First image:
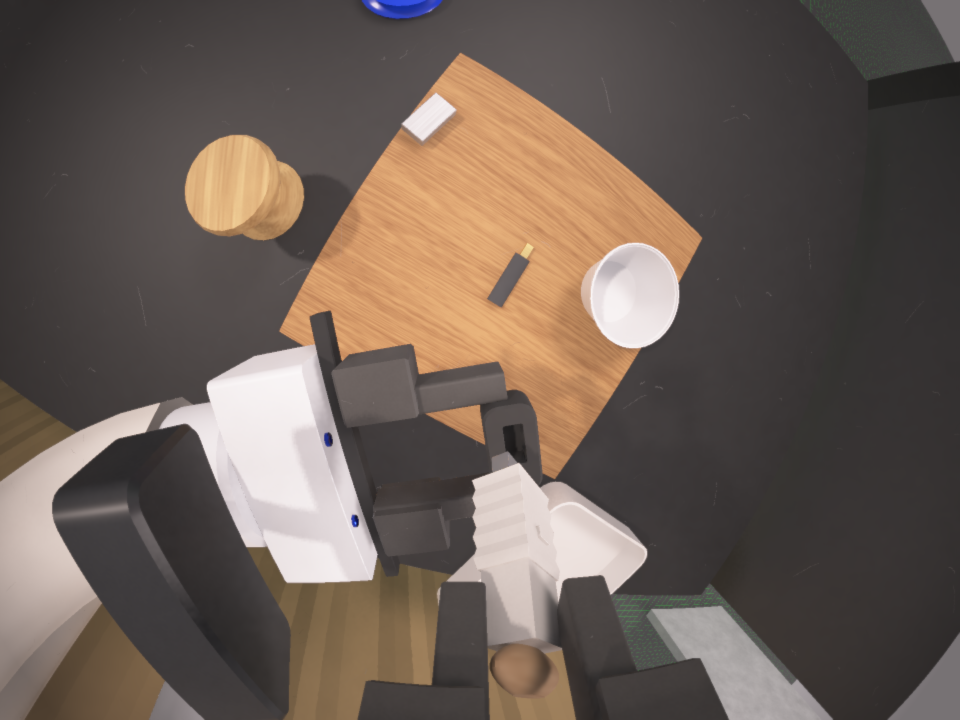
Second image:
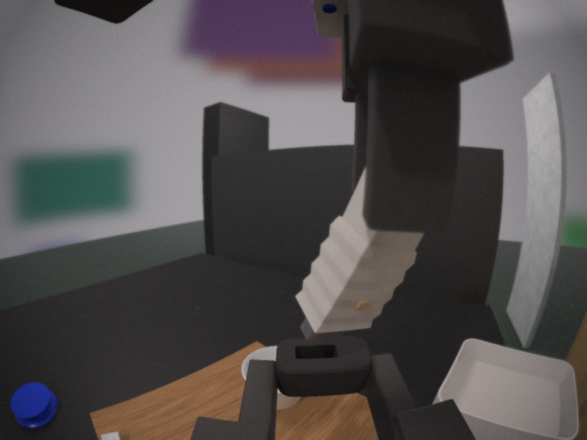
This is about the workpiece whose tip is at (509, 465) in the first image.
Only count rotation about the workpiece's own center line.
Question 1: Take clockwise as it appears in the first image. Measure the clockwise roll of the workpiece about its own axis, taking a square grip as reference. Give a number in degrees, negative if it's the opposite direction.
-30
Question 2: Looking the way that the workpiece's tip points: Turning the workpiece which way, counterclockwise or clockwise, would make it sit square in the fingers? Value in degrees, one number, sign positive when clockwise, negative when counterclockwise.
30
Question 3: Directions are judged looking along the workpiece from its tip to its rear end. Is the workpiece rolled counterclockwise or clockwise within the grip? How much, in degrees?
clockwise, 30°
